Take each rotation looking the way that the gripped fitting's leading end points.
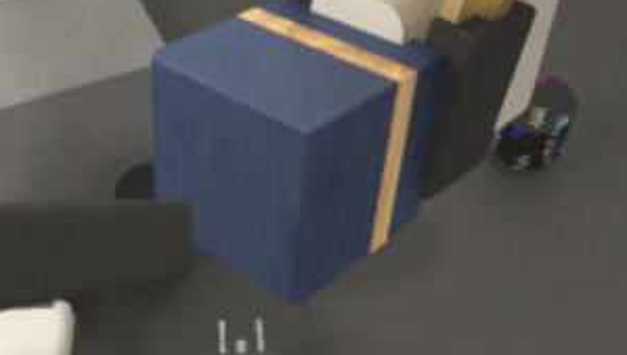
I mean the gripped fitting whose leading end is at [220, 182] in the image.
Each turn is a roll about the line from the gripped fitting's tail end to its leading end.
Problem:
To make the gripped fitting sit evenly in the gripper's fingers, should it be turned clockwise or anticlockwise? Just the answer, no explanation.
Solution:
anticlockwise
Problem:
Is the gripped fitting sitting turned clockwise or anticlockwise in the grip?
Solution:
clockwise
